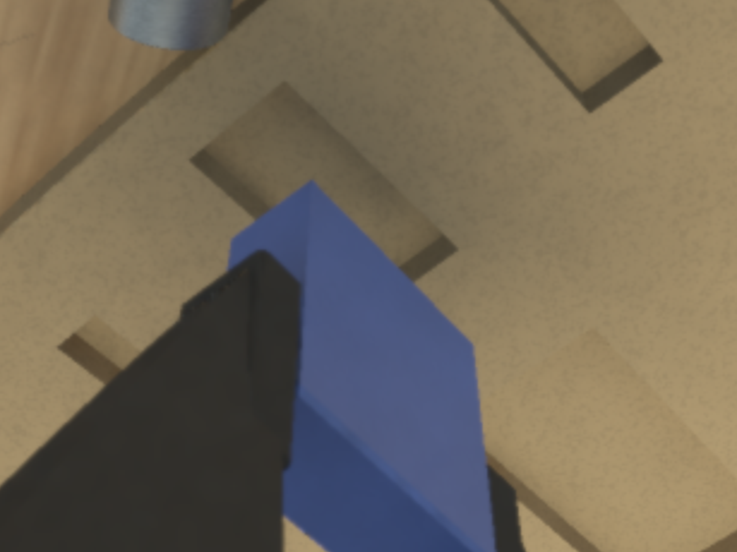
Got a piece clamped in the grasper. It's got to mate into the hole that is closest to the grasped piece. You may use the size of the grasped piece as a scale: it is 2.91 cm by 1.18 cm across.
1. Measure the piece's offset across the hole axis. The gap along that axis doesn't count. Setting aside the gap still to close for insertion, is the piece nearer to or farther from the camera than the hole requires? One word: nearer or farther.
nearer
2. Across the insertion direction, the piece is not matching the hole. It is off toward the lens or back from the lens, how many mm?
Toward the lens, 2 mm.
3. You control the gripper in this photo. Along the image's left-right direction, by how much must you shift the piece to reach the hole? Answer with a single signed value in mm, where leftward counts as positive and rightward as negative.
+3 mm
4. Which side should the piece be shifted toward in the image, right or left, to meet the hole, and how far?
Left, 3 mm
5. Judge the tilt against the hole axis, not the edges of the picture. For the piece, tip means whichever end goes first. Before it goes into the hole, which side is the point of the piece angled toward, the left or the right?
It's angled toward the right.
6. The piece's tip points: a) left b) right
b
